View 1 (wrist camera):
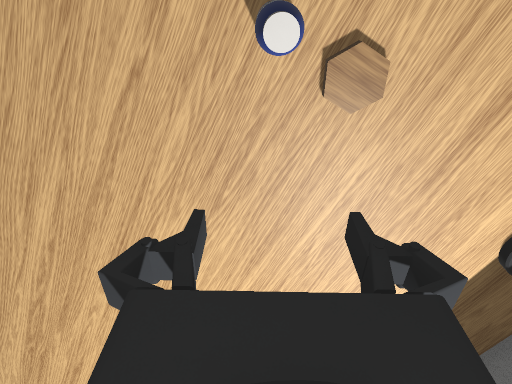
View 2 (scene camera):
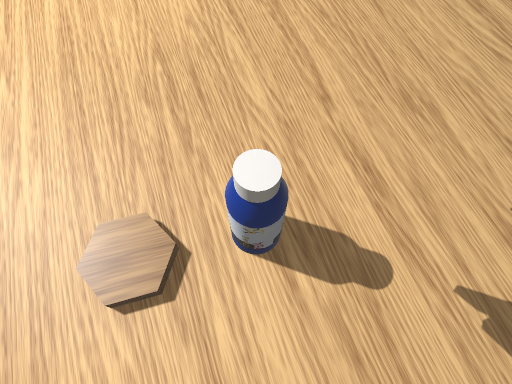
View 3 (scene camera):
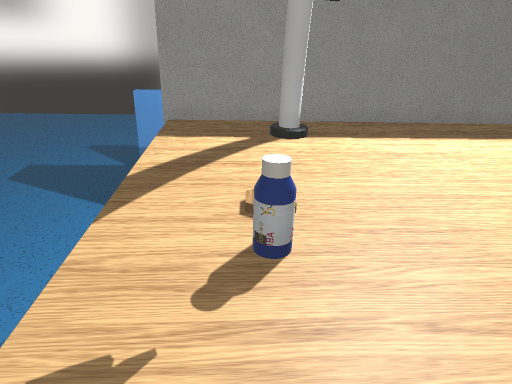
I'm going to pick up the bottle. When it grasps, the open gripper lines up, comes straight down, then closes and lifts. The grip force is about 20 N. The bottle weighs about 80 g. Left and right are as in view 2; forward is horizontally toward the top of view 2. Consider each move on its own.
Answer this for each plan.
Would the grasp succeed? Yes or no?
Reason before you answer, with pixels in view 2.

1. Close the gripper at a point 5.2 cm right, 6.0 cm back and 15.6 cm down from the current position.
Open fingertips: [219, 228] and [301, 153]
Their height above the table: 8.1 cm
Way in: clear.
The fingers overlap it by 1.7 cm from their tips.
Width at the pads: 2.8 cm
Once gripped, the pads press on it head-on.
Weight: about 80 g
Center of mass: [256, 208], 0.5 cm horizontally from the middle of where it's gripped
The pads can hold that.
Answer: Yes

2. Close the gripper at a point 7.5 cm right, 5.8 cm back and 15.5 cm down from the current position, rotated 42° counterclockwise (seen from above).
Open fingertips: [300, 241] and [299, 137]
Their height above the table: 8.2 cm
Way in: clear.
Between the pads: nothing. They close 0.4 cm to the side of it.
Answer: No

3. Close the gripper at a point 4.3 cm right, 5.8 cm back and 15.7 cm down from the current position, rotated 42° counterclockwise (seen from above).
Open fingertips: [243, 241] and [251, 138]
Their height above the table: 7.9 cm
Way in: clear.
The fingers overlap it by 1.9 cm from their tips.
Width at the pads: 2.9 cm
Once gripped, the pads press on it about 25° from head-on.
Weight: about 80 g
Center of mass: [256, 208], 0.6 cm horizontally from the middle of where it's gripped
The pads can hold that.
Answer: Yes

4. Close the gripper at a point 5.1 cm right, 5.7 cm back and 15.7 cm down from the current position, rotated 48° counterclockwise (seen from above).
Open fingertips: [257, 137] and [264, 240]
Their height above the table: 8.0 cm
Way in: clear.
The fingers overlap it by 1.9 cm from their tips.
Width at the pads: 2.9 cm
Once gripped, the pads press on it about 25° from head-on.
Weight: about 80 g
Center of mass: [256, 208], 0.2 cm horizontally from the middle of where it's gripped
The pads can hold that.
Answer: Yes

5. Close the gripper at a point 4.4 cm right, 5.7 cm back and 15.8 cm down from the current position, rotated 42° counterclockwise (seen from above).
Open fingertips: [245, 241] and [252, 138]
Their height above the table: 7.9 cm
Way in: clear.
The fingers overlap it by 1.9 cm from their tips.
Width at the pads: 3.0 cm
Once gripped, the pads press on it about 25° from head-on.
Weight: about 80 g
Center of mass: [256, 208], 0.5 cm horizontally from the middle of where it's gripped
The pads can hold that.
Answer: Yes
